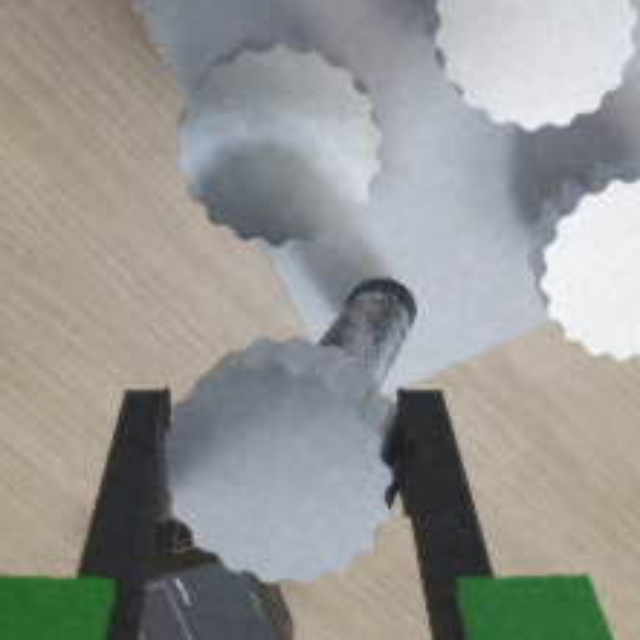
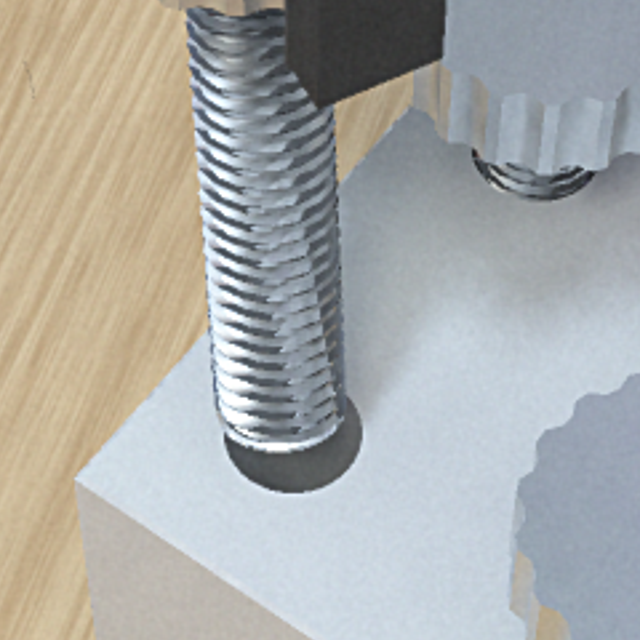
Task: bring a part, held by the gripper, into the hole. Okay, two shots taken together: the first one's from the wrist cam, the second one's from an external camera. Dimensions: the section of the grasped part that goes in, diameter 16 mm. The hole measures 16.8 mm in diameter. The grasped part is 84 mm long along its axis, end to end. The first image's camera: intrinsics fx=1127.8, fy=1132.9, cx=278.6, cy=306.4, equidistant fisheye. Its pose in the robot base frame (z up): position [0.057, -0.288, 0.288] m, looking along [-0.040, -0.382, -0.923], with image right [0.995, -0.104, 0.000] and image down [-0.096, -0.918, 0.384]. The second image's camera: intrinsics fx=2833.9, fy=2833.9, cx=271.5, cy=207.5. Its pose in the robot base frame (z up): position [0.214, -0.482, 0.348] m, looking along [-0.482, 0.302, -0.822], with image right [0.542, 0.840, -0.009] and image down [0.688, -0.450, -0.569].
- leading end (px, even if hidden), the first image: (377, 323)
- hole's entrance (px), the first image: (380, 311)
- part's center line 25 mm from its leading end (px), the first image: (353, 358)
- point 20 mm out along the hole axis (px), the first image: (388, 348)
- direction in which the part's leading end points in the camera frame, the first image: [0.28, -0.27, 0.92]
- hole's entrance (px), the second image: (293, 432)
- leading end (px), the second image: (280, 410)
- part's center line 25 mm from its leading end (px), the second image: (271, 248)
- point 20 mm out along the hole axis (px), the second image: (292, 344)
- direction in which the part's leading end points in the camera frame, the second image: [0.04, 0.78, 0.62]
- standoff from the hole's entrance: 4 mm
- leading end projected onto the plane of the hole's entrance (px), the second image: (281, 429)
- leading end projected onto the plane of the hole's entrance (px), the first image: (375, 316)
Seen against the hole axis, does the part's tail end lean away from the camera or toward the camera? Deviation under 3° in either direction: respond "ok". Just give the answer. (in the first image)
toward
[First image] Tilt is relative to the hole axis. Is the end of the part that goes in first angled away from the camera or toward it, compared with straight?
away
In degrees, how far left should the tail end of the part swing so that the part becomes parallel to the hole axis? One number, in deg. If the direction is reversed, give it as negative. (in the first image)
-14
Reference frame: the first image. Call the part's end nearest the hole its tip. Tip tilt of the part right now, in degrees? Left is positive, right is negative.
-14°
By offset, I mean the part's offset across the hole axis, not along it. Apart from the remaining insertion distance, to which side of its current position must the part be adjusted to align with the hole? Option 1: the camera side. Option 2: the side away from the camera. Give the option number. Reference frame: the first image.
1
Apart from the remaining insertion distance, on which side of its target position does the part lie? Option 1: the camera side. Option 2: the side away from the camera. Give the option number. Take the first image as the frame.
2
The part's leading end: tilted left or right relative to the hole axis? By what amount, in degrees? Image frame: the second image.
right, 2°
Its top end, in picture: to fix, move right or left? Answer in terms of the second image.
right
